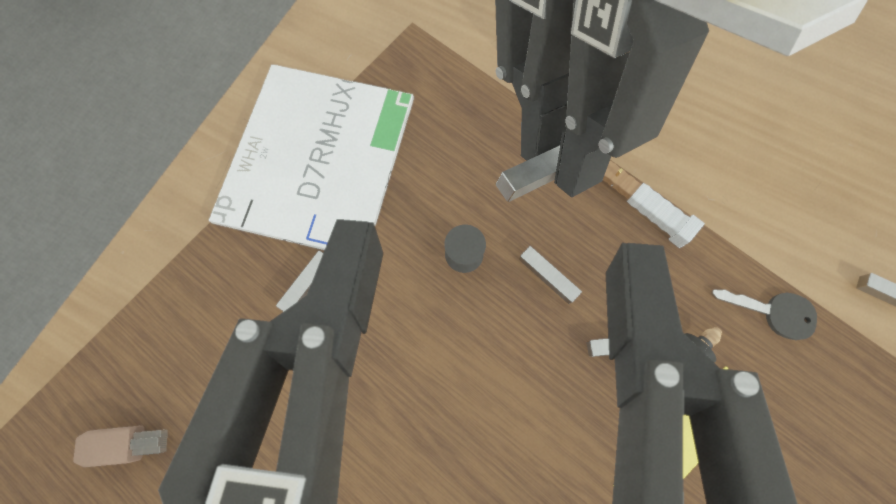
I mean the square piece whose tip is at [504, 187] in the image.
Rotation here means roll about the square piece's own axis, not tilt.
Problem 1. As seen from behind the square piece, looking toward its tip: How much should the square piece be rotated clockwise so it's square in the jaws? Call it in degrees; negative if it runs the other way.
21.6
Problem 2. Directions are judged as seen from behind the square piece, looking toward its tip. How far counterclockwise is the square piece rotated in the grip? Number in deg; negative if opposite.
21.6
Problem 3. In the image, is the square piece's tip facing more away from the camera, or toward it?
Toward
